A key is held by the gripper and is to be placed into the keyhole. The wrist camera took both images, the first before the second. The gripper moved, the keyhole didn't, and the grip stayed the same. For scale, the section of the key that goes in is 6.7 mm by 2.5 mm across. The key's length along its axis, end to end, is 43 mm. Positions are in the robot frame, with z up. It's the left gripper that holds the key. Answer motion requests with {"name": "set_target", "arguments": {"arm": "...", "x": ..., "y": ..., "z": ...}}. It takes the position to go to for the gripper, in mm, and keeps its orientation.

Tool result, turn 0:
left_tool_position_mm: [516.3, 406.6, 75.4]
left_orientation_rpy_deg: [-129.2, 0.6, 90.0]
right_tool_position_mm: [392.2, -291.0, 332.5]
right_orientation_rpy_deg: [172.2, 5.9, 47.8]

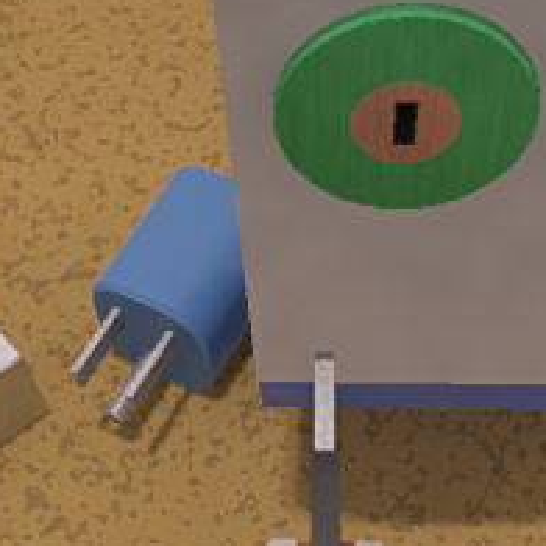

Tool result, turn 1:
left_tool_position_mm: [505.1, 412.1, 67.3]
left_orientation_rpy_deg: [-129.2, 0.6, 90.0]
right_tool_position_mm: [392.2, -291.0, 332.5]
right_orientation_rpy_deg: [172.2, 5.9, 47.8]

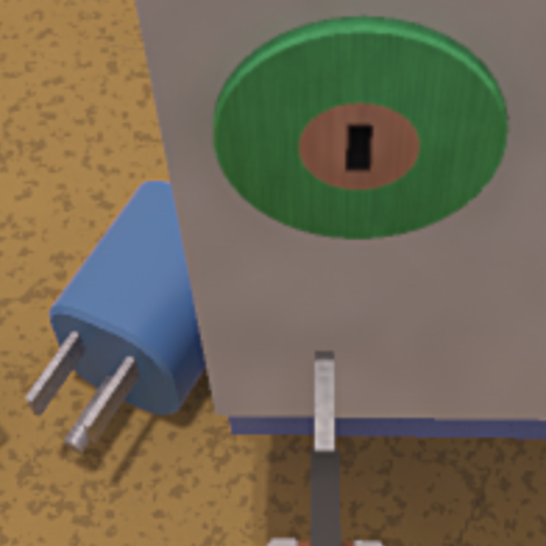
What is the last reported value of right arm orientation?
[172.2, 5.9, 47.8]
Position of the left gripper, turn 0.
[516.3, 406.6, 75.4]
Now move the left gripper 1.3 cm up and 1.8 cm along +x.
{"name": "set_target", "arguments": {"arm": "left", "x": 523.1, "y": 412.1, "z": 80.3}}
